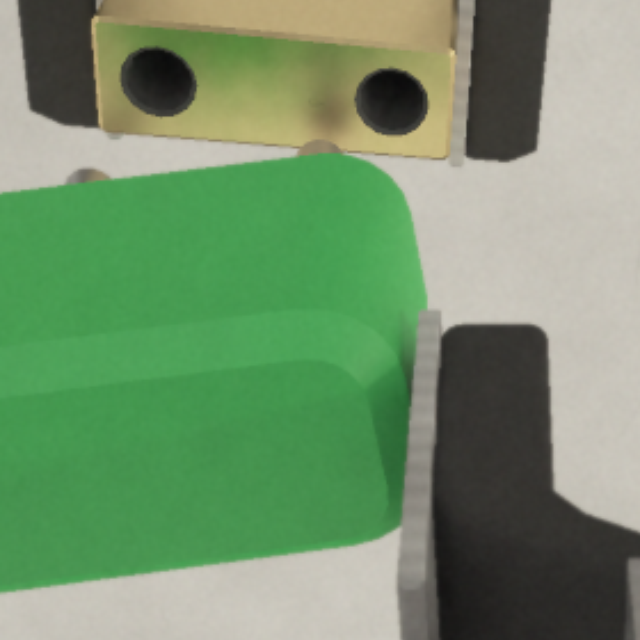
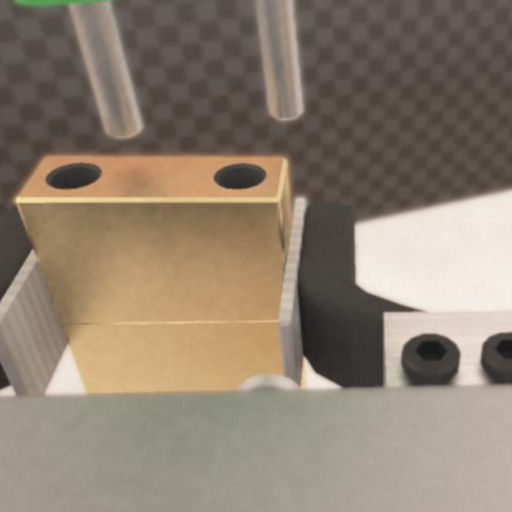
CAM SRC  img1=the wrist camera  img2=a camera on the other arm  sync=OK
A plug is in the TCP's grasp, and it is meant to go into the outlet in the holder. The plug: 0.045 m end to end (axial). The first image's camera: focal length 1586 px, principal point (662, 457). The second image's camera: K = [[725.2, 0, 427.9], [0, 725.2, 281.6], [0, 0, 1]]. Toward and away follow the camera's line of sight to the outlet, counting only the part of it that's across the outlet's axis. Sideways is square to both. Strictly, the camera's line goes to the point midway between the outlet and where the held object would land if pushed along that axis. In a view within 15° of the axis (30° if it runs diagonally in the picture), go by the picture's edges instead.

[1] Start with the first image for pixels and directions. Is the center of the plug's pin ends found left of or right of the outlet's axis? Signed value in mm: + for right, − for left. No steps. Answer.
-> -3.4

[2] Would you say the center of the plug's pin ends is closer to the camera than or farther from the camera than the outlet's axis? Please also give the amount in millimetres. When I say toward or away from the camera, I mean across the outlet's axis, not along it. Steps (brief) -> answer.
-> The first image: tip at (207, 175), outlet at (276, 92)
The second image: tip at (207, 122), outlet at (157, 175)
Let g be the gap along the axis, d the offset away from the first image's camera, and s the offset to the right in the first image
s ≈ -3.4 mm
In the first image it looks 8.2 mm out along the axis: 0.41 g + 0.91 d + 0.03 s = 8.2
In the second image it looks 5.4 mm out along the axis: 0.87 g + 0.41 d + 0.27 s = 5.4
Solving: g = 3.8 mm, d = 7.4 mm
Answer: farther, 7.4 mm

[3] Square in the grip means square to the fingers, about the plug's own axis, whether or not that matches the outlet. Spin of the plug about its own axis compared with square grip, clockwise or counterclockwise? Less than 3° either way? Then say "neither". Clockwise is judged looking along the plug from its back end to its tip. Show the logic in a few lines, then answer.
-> Across its tip, its midline runs from (67, 193) to (346, 158)
Square in the fingers, that would run from (63, 177) to (348, 174)
So it's rolled about 7° counterclockwise
Answer: counterclockwise

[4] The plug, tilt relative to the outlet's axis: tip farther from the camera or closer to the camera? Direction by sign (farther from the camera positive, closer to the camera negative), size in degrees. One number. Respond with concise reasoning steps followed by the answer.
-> Tip at (207, 175)
30 mm back along its center line: (152, 358)
If it were straight, that would be at (145, 371)
The difference has a component of 14.2 px closer to the camera
At about 12.17 px/mm, that's 14.2 / 12.17 = 1.2 mm
Its back end leans asin(1.2 / 30) = 2° that way, so its tip points farther from the camera
Answer: +2

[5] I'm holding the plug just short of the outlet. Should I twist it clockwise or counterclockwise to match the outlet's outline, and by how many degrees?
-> Clockwise, 12 degrees.

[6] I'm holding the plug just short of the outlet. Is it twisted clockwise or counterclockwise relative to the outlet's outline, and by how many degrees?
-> Counterclockwise, 12 degrees.
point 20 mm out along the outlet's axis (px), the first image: (247, 201)
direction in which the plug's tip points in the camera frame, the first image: [-0.11, -0.56, 0.82]
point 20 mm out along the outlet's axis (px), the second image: (120, 2)
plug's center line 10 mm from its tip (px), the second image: (192, 42)
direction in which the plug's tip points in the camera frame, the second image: [-0.03, 0.76, 0.65]
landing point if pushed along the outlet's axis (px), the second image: (212, 150)
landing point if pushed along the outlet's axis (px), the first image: (213, 156)
